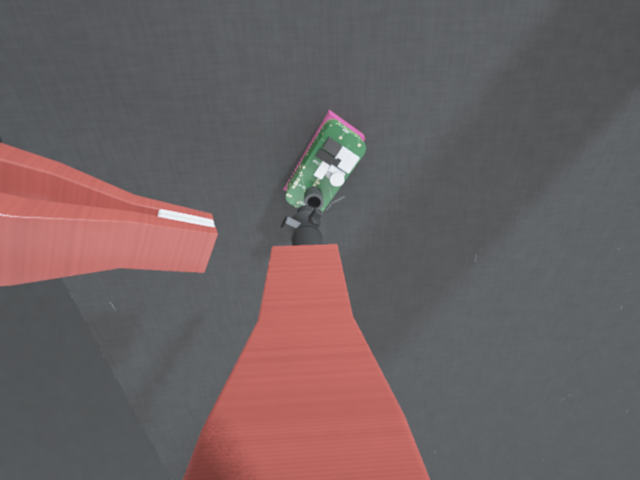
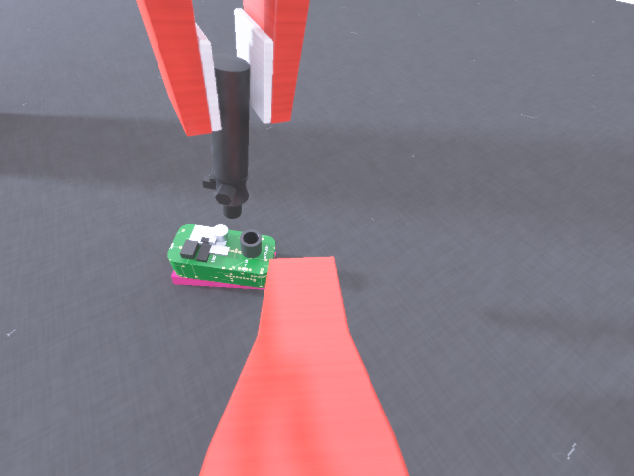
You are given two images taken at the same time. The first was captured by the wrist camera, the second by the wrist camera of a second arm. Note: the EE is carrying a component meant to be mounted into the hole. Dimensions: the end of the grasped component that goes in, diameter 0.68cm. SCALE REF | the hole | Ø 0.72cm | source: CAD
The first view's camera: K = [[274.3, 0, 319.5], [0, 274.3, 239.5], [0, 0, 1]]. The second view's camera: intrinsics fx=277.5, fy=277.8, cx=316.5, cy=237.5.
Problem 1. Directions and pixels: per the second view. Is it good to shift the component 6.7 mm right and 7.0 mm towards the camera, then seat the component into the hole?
No. That move goes the wrong way. Tilt the component's rear end 3° left and 2° towards the camera, pivoting on its tip. Move the component 6.7 mm right and 7.0 mm away from the camera. Then slide it straight in.
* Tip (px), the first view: (304, 211)
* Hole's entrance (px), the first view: (313, 202)
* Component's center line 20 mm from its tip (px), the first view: (306, 239)
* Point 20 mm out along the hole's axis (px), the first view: (315, 221)
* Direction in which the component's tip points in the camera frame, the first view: [-0.08, -0.60, 0.80]
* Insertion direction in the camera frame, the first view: [-0.06, -0.55, 0.84]
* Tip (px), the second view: (232, 212)
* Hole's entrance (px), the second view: (250, 237)
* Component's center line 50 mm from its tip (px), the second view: (227, 71)
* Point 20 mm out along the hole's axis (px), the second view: (249, 209)
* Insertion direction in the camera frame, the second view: [-0.16, 0.59, 0.79]
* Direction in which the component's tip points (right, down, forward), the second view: [-0.21, 0.63, 0.75]
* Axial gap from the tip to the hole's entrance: 26.2 mm
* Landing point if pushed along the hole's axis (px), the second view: (236, 251)
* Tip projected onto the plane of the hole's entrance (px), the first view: (304, 187)
